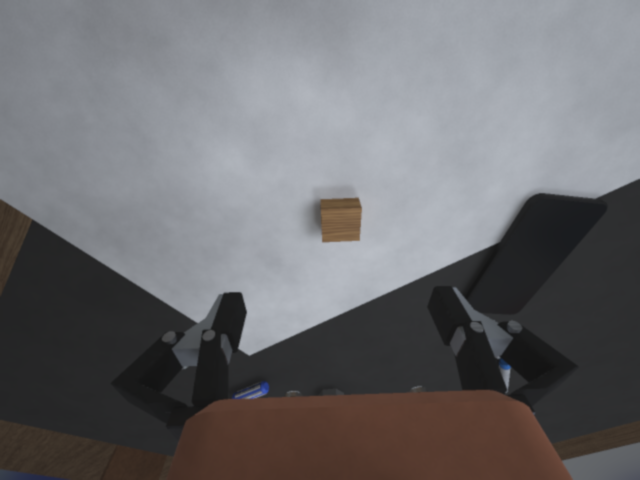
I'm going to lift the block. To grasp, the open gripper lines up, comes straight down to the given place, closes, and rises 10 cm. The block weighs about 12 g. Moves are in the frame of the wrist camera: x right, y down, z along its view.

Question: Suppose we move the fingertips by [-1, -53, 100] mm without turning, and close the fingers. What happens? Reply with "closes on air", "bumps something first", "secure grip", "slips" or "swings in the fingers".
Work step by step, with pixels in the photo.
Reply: Open fingertips: [276, 212] and [379, 210]
Their height above the table: 10 mm
Way in: clear.
The fingers overlap it by 8 mm from their tips.
Width at the pads: 34 mm
Once gripped, the pads press on it head-on.
Weight: about 12 g
Center of mass: [340, 220], 10 mm horizontally from the middle of where it's gripped
The pads can hold that.
Answer: secure grip

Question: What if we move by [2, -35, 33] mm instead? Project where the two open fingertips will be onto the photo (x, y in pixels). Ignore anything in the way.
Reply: [263, 230] and [409, 227]

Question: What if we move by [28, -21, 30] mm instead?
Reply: [307, 255] and [455, 251]

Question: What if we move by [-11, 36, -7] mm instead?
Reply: [215, 387] and [412, 380]

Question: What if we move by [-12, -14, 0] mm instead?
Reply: [220, 273] and [405, 268]

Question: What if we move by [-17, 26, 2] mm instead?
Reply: [210, 356] and [392, 350]

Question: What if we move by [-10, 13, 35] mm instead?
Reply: [244, 310] and [389, 306]

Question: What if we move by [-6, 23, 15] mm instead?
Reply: [241, 339] and [407, 334]

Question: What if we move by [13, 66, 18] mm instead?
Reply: [278, 416] and [440, 410]
